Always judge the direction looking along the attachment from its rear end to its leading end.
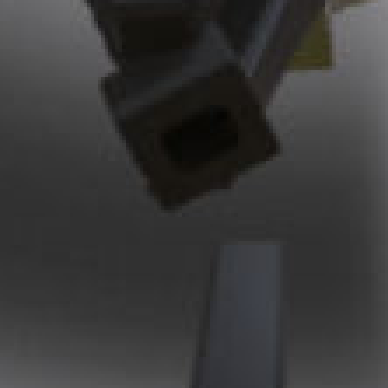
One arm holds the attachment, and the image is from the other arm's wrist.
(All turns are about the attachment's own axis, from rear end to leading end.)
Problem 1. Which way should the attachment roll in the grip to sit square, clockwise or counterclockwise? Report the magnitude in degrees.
Counterclockwise, 16 deg
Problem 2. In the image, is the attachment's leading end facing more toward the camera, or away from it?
Toward
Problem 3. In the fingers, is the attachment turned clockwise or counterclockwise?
Clockwise
